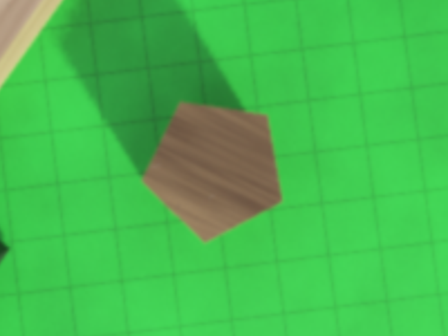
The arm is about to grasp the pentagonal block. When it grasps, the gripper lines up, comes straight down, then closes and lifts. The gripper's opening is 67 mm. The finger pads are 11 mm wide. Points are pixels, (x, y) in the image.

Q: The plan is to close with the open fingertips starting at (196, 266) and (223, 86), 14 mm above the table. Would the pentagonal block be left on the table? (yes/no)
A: no
